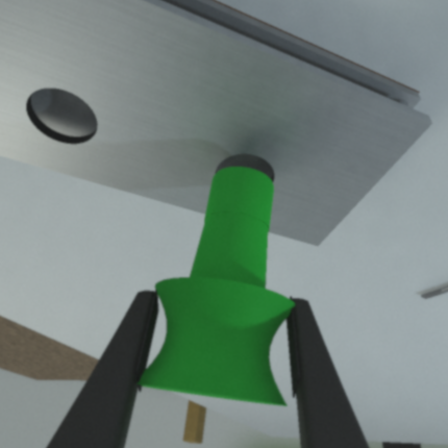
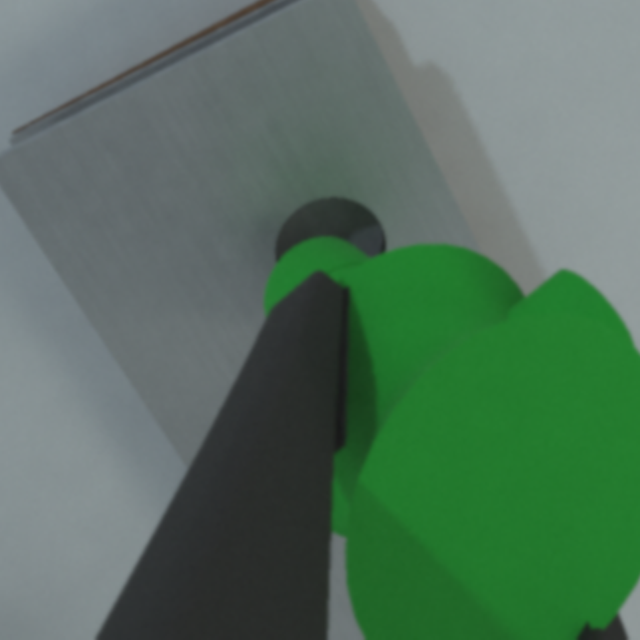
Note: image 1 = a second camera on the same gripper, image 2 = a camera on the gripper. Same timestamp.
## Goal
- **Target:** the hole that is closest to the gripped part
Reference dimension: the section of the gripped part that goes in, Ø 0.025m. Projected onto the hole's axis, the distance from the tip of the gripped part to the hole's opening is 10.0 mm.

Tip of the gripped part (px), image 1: x=243, y=182
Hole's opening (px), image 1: x=244, y=176
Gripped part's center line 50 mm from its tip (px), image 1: x=223, y=307
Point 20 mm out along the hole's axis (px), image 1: x=243, y=211
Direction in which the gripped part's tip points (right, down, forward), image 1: [0.12, -0.88, 0.45]
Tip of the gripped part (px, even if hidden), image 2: x=318, y=292
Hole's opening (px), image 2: x=331, y=249
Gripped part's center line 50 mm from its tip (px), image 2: x=424, y=400
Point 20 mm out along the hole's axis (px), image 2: x=340, y=293
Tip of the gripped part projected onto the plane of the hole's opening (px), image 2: x=314, y=270
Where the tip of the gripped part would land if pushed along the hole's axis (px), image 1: x=244, y=165
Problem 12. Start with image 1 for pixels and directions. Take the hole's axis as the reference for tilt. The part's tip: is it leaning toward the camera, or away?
toward
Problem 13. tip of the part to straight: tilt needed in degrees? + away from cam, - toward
+16°
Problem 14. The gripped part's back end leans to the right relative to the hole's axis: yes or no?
No
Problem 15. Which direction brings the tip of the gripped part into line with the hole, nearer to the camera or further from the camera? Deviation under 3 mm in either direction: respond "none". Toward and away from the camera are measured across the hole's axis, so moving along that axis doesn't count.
Further
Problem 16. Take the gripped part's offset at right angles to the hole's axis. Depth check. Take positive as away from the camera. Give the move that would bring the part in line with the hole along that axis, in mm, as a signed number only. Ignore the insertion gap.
+6.2
